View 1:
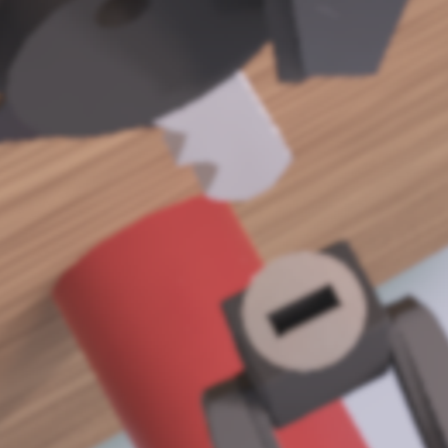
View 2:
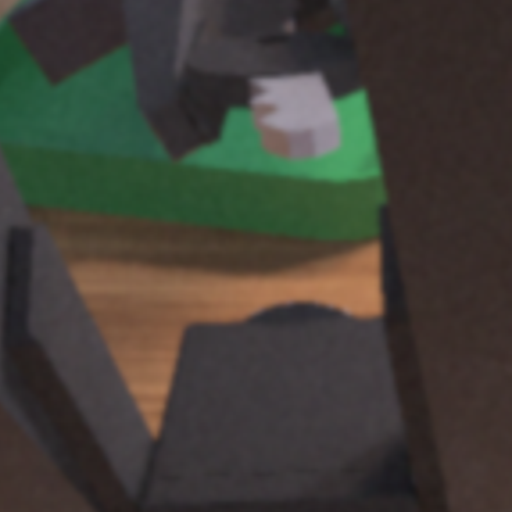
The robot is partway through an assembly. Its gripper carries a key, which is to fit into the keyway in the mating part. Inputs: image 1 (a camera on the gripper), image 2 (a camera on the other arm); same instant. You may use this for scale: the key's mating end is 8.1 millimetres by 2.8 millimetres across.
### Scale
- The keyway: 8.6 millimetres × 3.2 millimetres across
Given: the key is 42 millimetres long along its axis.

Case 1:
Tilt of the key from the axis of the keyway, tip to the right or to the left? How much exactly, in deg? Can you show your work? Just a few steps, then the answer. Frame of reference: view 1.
Tip at (251, 180)
30 mm back along its center line: (148, 37)
If it were straight, that would be at (217, 31)
The difference has a component of 68.8 px to the left
At about 14.45 px/mm, that's 68.8 / 14.45 = 4.8 mm
Its rear end leans asin(4.8 / 30) = 9° that way, so its tip points to the right
Final answer: right, 9°
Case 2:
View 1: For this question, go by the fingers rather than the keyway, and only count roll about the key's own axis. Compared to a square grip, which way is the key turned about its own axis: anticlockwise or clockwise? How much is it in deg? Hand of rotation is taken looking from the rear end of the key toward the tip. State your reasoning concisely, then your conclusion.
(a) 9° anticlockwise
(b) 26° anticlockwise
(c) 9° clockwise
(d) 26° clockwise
Across its tip, its midline runs from (239, 187) to (264, 173)
Square in the fingers, that would run from (238, 181) to (265, 179)
So it's rolled about 26° anticlockwise
Final answer: b
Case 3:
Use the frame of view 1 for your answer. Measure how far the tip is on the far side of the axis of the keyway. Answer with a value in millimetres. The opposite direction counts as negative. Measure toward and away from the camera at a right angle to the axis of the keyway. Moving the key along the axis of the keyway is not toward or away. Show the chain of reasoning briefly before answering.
View 1: tip at (251, 180), keyway at (304, 310)
View 2: tip at (301, 144), keyway at (306, 388)
Let g be the gap along the axis, d the offset away from view 1's camera, and s the offset to the right in view 1
s ≈ -2.5 mm
In view 1 it looks 11.8 mm out along the axis: 0.27 g + 0.96 d + 0.02 s = 11.8
In view 2 it looks 23.5 mm out along the axis: 0.46 g - 0.79 d + 0.4 s = 23.5
Solving: g = 50.2 mm, d = -1.8 mm
Final answer: -1.8
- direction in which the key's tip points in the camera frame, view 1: [0.19, 0.34, 0.92]
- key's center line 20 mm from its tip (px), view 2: (285, 94)
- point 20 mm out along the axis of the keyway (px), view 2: (318, 279)
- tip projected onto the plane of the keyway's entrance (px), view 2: (266, 376)
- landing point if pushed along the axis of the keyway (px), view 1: (286, 330)
